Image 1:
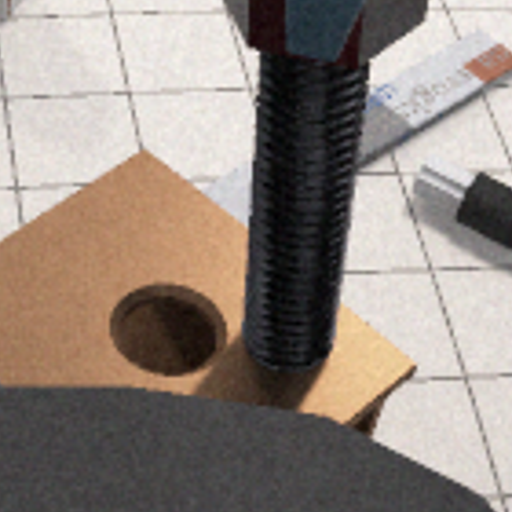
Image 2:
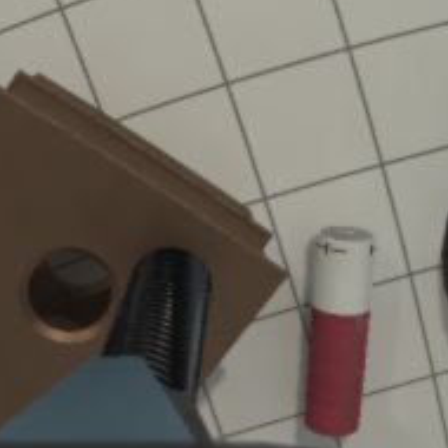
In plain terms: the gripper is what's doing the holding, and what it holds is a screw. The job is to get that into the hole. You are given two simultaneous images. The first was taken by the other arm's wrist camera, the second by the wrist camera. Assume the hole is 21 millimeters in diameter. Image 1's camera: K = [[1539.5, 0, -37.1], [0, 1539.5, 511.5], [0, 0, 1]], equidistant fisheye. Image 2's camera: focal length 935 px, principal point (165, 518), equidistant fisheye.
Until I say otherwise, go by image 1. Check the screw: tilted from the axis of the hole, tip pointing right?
yes

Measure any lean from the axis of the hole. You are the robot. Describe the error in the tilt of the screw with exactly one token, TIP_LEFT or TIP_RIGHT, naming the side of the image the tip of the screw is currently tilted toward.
TIP_RIGHT
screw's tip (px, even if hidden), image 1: (287, 339)
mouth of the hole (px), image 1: (168, 328)
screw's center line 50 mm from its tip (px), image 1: (304, 169)
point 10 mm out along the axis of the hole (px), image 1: (173, 298)
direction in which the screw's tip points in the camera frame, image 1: [0.10, 0.54, 0.84]
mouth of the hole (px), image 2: (68, 295)
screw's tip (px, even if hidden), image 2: (171, 283)
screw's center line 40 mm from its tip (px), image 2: (154, 348)
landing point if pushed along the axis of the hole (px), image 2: (171, 282)
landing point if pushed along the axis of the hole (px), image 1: (287, 341)

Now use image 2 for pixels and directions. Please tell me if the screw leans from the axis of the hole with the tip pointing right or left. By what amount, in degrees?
right, 5 degrees

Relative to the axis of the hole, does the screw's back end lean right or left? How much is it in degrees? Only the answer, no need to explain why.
left, 5 degrees
